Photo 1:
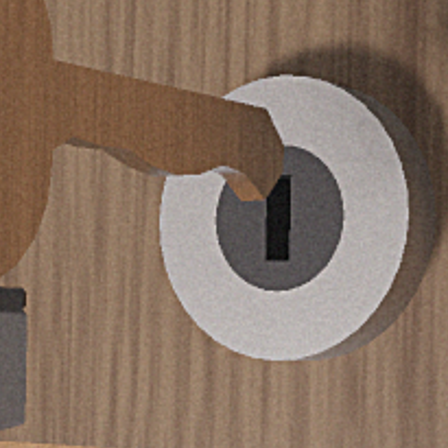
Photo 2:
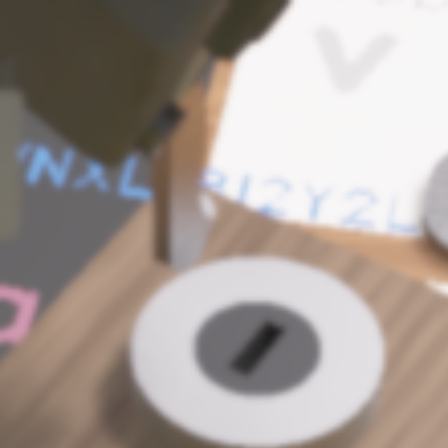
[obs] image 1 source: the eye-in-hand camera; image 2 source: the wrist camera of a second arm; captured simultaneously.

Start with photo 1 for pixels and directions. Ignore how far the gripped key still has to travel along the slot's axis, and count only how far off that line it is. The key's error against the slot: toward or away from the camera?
Toward
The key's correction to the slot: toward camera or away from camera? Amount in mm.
Away from camera, 5.9 mm.
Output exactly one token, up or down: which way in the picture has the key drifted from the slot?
up
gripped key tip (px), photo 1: (271, 158)
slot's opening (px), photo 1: (278, 218)
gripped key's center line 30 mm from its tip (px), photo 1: (60, 120)
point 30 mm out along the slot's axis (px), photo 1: (90, 192)
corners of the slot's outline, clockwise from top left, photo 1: (267, 175), (291, 174), (289, 261), (265, 261)
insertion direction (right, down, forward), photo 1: [0.56, 0.01, 0.83]
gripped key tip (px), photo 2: (182, 261)
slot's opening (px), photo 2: (257, 348)
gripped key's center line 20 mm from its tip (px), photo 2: (183, 114)
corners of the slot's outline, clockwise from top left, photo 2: (266, 319), (287, 329), (248, 377), (226, 367)
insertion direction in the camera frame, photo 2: [0.01, 0.67, 0.74]
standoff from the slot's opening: 13.1 mm
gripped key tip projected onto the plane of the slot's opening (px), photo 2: (183, 347)
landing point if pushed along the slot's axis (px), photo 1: (343, 172)
